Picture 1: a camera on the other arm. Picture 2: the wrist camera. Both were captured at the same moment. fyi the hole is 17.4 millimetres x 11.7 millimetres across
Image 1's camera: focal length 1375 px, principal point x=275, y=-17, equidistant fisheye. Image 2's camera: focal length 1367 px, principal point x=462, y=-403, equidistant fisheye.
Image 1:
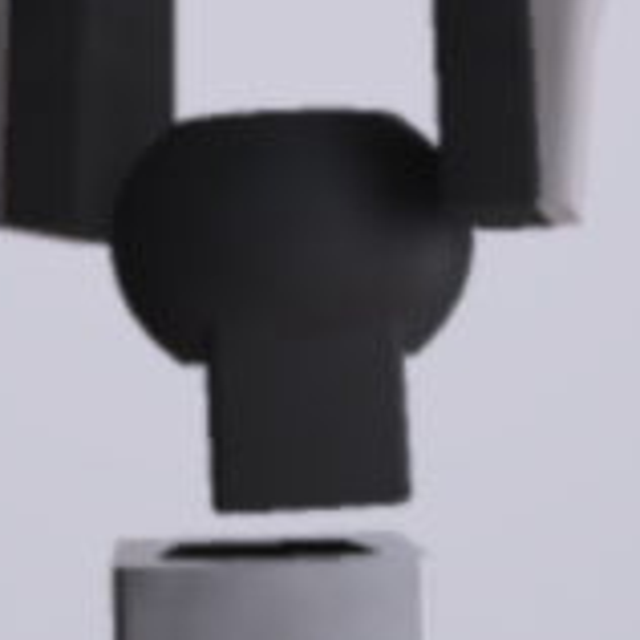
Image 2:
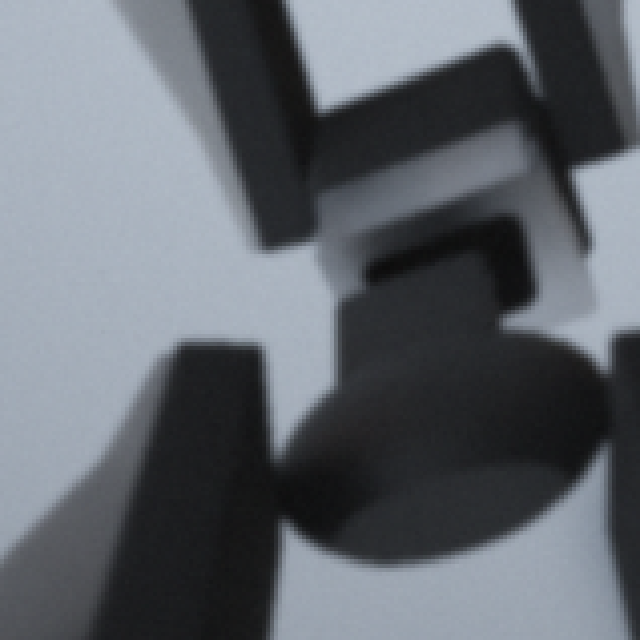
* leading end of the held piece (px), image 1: x=308, y=507
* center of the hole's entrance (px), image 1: x=264, y=549
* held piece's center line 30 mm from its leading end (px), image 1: x=289, y=157
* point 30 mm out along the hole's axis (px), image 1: x=255, y=195
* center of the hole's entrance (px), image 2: x=457, y=283
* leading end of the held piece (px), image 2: x=425, y=311
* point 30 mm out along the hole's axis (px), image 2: x=474, y=449
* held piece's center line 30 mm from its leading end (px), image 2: x=447, y=493
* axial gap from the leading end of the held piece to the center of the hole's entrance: 3.5 mm
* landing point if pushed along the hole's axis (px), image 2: x=424, y=295
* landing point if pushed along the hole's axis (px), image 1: x=309, y=547

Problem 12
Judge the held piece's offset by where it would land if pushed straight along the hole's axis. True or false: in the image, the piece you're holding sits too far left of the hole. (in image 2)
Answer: True

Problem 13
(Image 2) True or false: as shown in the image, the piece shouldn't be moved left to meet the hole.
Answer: True

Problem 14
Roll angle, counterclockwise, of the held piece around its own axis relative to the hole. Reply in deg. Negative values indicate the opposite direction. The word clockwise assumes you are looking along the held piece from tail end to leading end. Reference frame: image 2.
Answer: -1

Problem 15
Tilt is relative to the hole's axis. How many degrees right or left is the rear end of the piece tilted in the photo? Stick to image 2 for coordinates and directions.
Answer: 2° right.

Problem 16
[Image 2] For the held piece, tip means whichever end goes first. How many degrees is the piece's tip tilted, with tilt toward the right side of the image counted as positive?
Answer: -2°

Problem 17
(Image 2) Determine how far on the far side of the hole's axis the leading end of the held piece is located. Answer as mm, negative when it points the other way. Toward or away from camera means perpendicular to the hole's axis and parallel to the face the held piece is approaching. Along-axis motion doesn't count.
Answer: 1.2

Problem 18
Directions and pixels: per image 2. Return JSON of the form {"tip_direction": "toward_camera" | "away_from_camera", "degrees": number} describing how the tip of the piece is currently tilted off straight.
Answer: {"tip_direction": "toward_camera", "degrees": 2}

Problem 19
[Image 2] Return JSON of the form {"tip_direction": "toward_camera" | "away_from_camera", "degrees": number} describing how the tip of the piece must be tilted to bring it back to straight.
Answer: {"tip_direction": "away_from_camera", "degrees": 2}

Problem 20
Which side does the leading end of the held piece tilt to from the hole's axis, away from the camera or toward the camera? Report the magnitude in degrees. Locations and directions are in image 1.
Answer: toward, 2 degrees

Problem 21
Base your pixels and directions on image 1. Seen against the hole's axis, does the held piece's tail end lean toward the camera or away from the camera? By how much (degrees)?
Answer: away, 2 degrees
